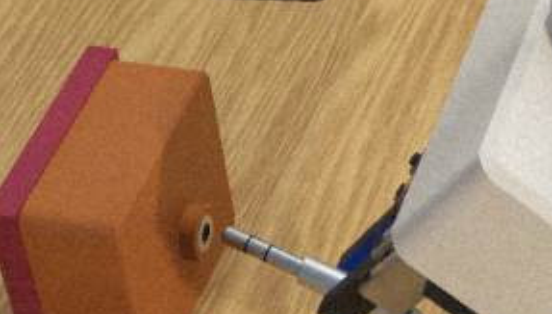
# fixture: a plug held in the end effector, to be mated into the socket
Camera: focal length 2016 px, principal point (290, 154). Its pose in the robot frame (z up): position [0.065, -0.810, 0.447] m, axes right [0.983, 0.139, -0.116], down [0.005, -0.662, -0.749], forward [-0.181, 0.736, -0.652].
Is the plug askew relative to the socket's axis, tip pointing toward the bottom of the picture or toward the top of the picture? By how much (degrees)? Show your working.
Tip at (225, 233)
30 mm back along its center line: (304, 269)
If it were straight, that would be at (312, 246)
The difference has a component of 24.4 px toward the bottom of the picture
At about 3.14 px/mm, that's 24.4 / 3.14 = 7.8 mm
Its tail end leans asin(7.8 / 30) = 15° that way, so its tip points toward the top of the picture
Final answer: Up, 15°
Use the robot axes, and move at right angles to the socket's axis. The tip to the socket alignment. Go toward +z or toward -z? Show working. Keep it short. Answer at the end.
Move toward the bottom of the picture ≈ 1.0 mm, along [-0.13, -0.71, -0.69]
Move away from the viewer ≈ 0.9 mm, along [0.13, 0.68, -0.72]
z: 1.0 × -0.69 + 0.9 × -0.72 = -1.3 mm
Final answer: -z
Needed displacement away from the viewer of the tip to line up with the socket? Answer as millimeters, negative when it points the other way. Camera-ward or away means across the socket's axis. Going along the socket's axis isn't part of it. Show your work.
Tip at (225, 233), socket at (205, 233)
Gap along the axis ≈ 6.9 mm
Pushed straight in, it lands at (205, 230)
Its miss has a component of 0.9 px toward the viewer
Scale that way ≈ 1.06 px/mm
Offset = 0.9 / 1.06 = 0.8 mm
Final answer: 0.8
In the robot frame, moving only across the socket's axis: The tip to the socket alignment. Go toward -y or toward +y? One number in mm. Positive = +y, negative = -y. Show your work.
Move toward the bottom of the picture ≈ 1.0 mm, along [-0.13, -0.71, -0.69]
Move away from the viewer ≈ 0.9 mm, along [0.13, 0.68, -0.72]
y: 1.0 × -0.71 + 0.9 × 0.68 = -0.1 mm
Final answer: -0.1
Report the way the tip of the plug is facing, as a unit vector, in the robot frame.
[-0.91, 0.39, 0.15]
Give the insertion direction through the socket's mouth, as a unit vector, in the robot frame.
[-0.98, 0.18, 0.00]
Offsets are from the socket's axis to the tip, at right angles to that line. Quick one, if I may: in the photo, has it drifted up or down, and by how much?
Up, 1.0 mm
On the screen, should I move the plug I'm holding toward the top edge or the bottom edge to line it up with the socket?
bottom
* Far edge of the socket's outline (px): (209, 234)
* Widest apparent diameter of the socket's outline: 20 px
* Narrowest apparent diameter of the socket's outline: 7 px
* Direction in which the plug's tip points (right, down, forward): [-0.86, -0.37, 0.35]
